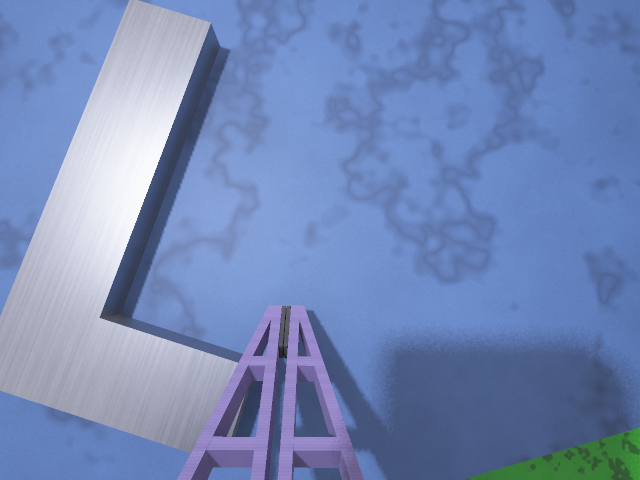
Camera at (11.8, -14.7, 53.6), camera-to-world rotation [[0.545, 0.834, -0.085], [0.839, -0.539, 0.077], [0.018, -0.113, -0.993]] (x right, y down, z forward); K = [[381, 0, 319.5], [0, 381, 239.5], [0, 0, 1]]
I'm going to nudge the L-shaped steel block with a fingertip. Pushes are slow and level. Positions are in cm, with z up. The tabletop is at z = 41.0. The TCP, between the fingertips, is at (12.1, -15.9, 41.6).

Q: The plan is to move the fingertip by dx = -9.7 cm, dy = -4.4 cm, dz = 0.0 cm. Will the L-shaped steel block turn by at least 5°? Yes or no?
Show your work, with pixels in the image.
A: The push goes from (286, 312) to (10, 132).
In the image, it goes mostly left.
The center of mass is at (125, 245).
The push's line passes above the center of mass.
Pushing left, above the center of mass, turns it counterclockwise.
Answer: Yes
